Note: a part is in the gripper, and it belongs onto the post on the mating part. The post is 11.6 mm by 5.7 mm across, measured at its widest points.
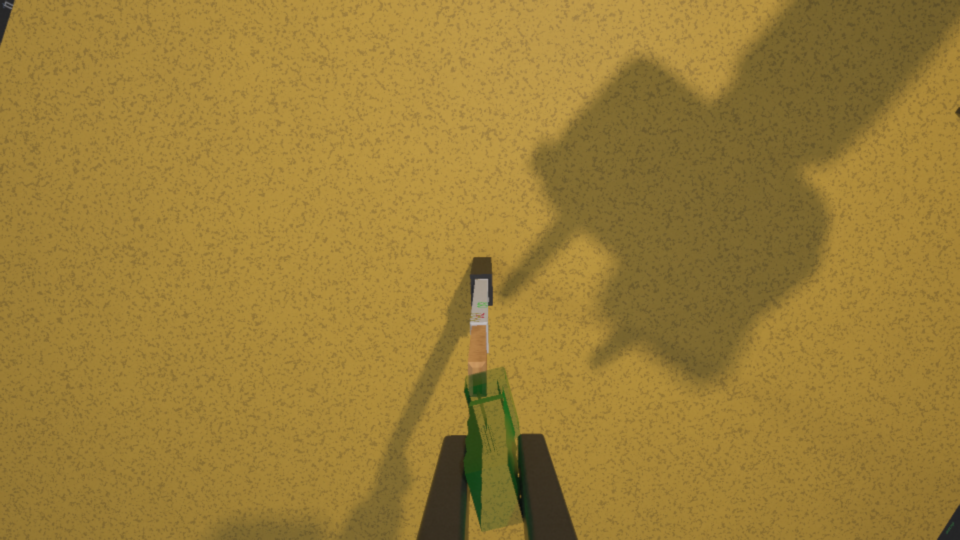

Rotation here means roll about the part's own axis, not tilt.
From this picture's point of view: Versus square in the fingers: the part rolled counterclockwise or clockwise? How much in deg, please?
13.1° counterclockwise
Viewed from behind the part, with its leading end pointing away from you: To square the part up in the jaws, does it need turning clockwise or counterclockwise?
Clockwise
